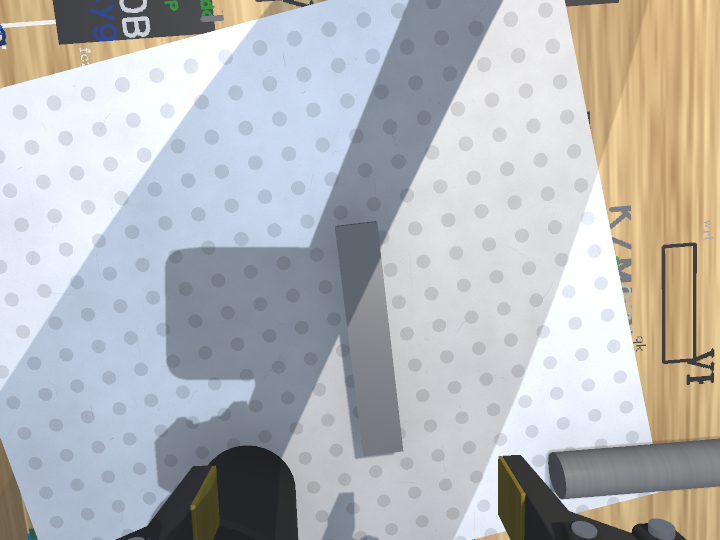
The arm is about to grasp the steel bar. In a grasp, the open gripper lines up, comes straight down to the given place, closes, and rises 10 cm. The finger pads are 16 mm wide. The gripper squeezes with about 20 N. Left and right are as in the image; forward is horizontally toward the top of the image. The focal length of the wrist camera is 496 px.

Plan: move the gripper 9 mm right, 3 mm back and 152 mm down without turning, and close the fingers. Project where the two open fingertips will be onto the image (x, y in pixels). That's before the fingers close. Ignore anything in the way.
[305, 346] and [435, 342]

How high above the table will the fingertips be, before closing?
10 mm

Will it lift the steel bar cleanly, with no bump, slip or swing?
Yes.

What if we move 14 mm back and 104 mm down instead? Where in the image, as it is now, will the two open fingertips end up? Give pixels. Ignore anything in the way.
[277, 397] and [432, 393]

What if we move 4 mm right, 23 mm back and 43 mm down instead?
[262, 487] and [470, 479]

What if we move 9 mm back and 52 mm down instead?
[256, 438] and [455, 431]

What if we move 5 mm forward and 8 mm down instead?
[225, 459] and [489, 450]

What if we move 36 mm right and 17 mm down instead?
[354, 460] and [599, 452]

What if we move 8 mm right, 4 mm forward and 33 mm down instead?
[269, 426] and [492, 418]
